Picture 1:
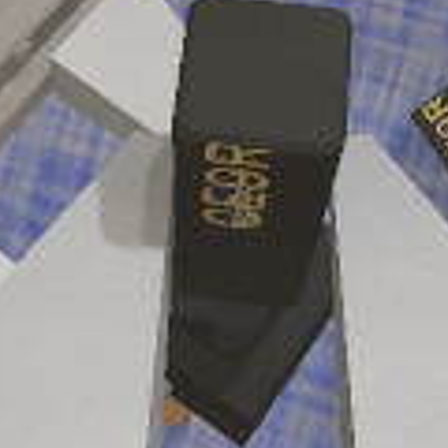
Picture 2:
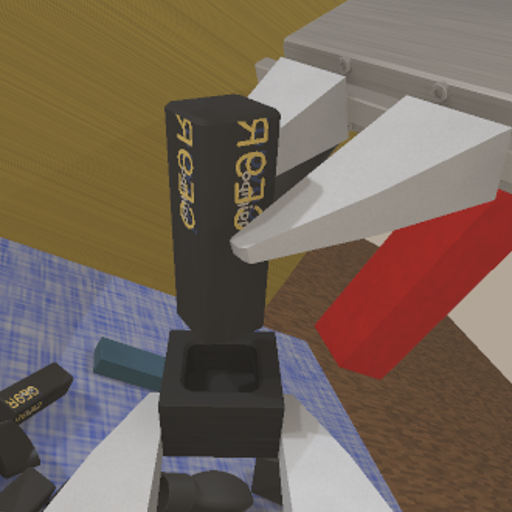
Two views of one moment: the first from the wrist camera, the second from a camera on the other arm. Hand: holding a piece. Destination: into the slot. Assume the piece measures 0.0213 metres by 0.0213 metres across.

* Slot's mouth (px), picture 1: (222, 270)
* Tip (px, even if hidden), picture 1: (242, 244)
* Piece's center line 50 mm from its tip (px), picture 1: (260, 108)
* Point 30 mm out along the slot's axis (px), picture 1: (228, 205)
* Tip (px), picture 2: (219, 320)
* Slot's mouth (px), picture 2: (221, 364)
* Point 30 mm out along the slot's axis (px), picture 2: (222, 285)
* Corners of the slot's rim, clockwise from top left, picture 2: (187, 341), (256, 342), (260, 390), (182, 389)
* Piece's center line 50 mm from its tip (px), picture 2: (220, 154)
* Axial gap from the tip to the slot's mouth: 0.016 m
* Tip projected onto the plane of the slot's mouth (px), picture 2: (219, 358)
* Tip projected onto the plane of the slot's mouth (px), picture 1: (238, 275)
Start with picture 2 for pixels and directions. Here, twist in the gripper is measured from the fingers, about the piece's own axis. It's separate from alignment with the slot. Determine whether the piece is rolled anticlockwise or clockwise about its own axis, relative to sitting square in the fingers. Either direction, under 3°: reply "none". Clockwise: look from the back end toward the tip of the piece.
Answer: Clockwise
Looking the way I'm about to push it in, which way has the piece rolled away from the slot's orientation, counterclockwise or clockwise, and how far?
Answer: Counterclockwise, 29°.
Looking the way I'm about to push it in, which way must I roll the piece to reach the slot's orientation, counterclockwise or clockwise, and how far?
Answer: Clockwise, 29°.
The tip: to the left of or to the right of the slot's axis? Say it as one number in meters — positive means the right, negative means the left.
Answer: -0.001
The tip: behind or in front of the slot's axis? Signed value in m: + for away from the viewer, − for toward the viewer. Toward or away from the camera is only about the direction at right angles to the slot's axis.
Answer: 0.003
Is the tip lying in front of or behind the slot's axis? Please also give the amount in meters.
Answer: Behind, 0.003 m
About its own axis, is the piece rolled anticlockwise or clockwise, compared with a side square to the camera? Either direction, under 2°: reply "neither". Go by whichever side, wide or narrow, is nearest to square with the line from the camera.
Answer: Anticlockwise
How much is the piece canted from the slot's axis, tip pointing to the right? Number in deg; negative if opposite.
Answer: 0
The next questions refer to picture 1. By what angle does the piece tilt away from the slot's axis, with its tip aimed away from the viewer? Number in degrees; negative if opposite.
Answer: 0
